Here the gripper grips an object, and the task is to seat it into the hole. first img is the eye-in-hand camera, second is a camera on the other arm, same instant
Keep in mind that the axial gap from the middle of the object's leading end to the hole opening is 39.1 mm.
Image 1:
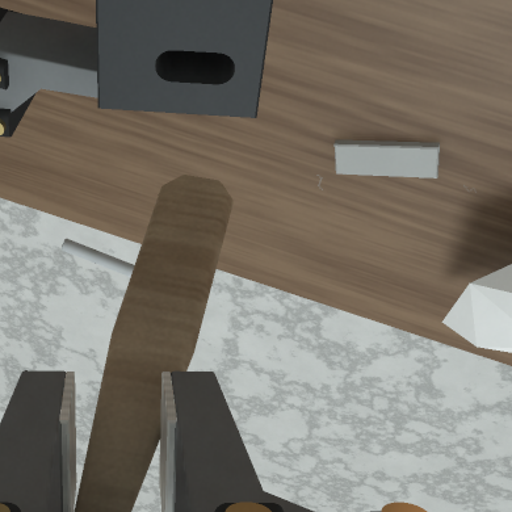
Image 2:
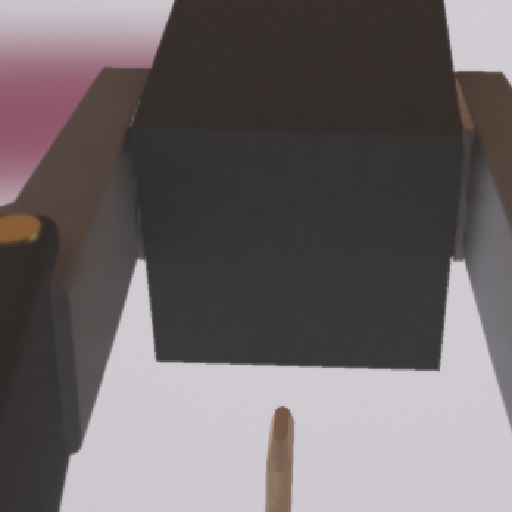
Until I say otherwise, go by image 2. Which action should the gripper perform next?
Swing the object's back end 2 degrees right and 9 degrees away from the camera, pivoting on its leading end. Move the object 1.8 mm left and 2.4 mm towards the camera. Then guide it straight in.
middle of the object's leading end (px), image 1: (200, 182)
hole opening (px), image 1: (195, 67)
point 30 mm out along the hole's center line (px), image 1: (188, 157)
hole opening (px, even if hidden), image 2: (265, 254)
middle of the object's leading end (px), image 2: (281, 423)
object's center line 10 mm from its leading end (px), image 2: (279, 470)
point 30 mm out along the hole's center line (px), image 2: (269, 397)
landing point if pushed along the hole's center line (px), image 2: (278, 242)
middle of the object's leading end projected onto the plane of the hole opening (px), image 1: (207, 61)
